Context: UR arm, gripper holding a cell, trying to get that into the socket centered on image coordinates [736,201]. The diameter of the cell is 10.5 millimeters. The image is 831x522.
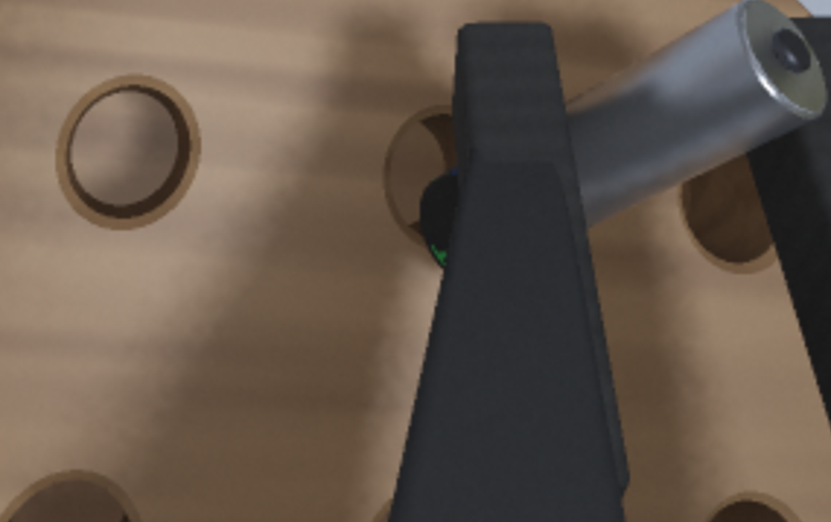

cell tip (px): (456, 228)
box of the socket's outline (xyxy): [685, 140, 786, 264]
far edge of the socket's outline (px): (786, 210)
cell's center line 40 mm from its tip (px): (748, 73)
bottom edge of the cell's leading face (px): (463, 281)
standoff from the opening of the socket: 3 mm
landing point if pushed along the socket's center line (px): (448, 226)

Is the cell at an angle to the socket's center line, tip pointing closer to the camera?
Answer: yes

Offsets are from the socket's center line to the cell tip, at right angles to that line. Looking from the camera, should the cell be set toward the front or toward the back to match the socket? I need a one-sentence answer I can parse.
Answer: It should be set toward the back.

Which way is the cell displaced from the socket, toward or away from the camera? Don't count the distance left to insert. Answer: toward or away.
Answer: toward

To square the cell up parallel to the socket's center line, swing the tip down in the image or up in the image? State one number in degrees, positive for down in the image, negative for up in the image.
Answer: -24
